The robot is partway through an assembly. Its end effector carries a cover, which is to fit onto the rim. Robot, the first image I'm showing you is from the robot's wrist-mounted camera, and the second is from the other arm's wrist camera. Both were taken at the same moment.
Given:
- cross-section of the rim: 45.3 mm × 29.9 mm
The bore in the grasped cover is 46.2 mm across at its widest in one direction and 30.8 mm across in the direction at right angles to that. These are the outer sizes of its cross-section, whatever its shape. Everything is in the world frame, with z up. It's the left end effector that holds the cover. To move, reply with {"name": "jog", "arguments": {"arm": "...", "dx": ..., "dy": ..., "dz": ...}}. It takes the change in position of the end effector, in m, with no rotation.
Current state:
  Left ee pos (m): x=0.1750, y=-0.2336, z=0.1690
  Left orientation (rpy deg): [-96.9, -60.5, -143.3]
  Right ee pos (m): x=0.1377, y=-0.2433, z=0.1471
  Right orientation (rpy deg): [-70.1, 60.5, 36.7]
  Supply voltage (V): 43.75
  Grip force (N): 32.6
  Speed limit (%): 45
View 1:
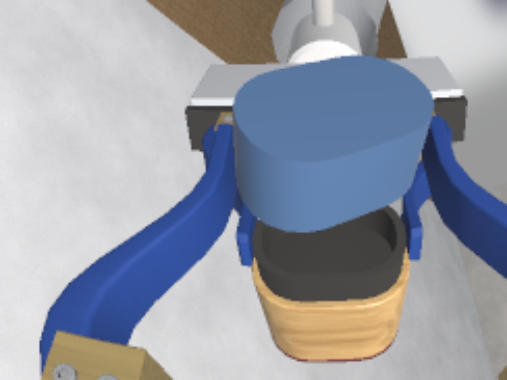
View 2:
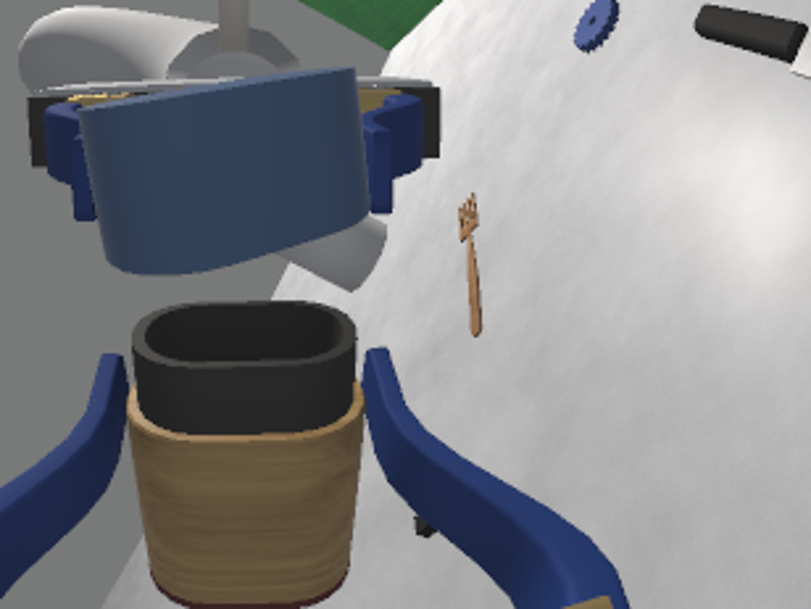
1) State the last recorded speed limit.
45%

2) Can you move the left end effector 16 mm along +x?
{"name": "jog", "arguments": {"arm": "left", "dx": 0.0160, "dy": 0.0000, "dz": 0.0000}}
